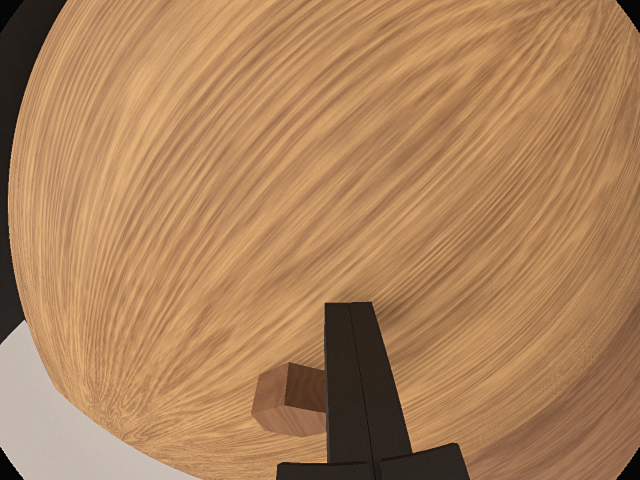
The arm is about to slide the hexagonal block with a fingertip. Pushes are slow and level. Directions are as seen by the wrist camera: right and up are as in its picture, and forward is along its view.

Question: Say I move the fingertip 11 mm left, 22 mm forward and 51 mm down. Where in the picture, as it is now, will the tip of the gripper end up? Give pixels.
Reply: (320, 389)

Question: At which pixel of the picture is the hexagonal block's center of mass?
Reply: (296, 403)

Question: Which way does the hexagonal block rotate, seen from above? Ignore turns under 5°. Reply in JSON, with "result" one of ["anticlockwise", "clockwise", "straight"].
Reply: {"result": "clockwise"}
